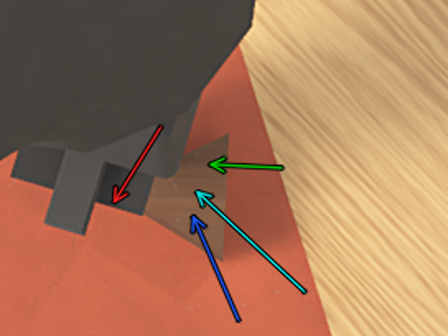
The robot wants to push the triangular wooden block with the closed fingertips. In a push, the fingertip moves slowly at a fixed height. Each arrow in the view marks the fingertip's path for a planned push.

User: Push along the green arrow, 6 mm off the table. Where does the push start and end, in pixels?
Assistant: From (281, 167) to (211, 164)

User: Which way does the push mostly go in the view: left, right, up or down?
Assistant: left

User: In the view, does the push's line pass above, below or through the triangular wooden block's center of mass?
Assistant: Above it

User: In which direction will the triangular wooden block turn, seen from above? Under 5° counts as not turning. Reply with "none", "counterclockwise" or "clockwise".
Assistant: counterclockwise
